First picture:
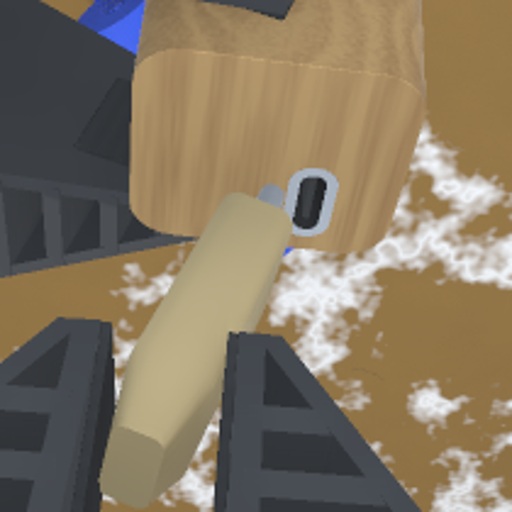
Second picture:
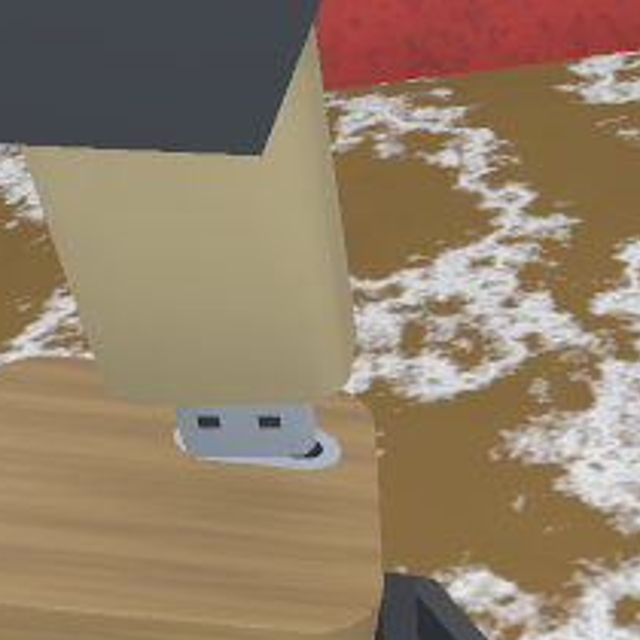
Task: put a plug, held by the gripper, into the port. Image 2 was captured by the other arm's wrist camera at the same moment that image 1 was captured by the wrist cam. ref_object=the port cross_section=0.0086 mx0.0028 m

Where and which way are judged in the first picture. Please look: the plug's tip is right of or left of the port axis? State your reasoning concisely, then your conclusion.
Leading end at [266, 215], port at [309, 203]
Gap along the axis ≈ 2.7 mm
Pushed straight in, it lands at [267, 195]
Its miss has a component of 42.4 px left
Scale that way ≈ 9.63 px/mm
Offset = 42.4 / 9.63 = 4.4 mm
Final answer: left
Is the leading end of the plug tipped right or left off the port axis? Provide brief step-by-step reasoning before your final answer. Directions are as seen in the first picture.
Leading end at [266, 215]
30 mm back along its center line: [161, 411]
If it were straight, that would be at [249, 479]
The difference has a component of 87.7 px left
At about 11.8 px/mm, that's 87.7 / 11.8 = 7.4 mm
Its tail end leans asin(7.4 / 30) = 14° that way, so its leading end points right
Final answer: right
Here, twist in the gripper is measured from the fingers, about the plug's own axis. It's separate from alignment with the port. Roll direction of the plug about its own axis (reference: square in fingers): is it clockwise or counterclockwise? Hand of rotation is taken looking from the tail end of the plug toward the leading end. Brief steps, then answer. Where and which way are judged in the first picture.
Across its leading end, its midline runs from [254, 210] to [277, 219]
Square in the fingers, that would run from [254, 212] to [277, 218]
So it's rolled about 10° clockwise
Final answer: clockwise
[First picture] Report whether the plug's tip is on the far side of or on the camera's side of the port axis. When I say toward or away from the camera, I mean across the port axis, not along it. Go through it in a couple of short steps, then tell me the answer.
The first picture: leading end at [266, 215], port at [309, 203]
The second picture: leading end at [250, 444], port at [257, 443]
Let g be the gap along the axis, d the offset away from the first picture's camera, and s the offset to the right in the first picture
s ≈ -4.4 mm
In the first picture it looks 1.4 mm out along the axis: 0.76 g + 0.65 d + 0.02 s = 1.4
In the second picture it looks -0.4 mm across the axis (right is positive): 0.99 d - 0.12 s = -0.4
Solving: g = 2.8 mm, d = -0.9 mm
Final answer: camera's side
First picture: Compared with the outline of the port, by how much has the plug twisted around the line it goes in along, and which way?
Clockwise, 6°.
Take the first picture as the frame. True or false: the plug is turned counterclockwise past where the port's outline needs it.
False
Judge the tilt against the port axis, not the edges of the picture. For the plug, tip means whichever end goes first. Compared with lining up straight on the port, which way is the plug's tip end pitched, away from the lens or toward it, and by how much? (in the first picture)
Away from the lens, 15°
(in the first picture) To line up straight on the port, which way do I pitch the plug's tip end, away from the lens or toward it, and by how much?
Toward the lens, 15°
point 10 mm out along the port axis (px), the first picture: [306, 280]
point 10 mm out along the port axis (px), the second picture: [272, 304]
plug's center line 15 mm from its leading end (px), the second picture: [205, 254]
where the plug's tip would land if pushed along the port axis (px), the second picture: [247, 480]
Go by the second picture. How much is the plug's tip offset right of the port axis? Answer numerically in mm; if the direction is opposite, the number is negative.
-0.4
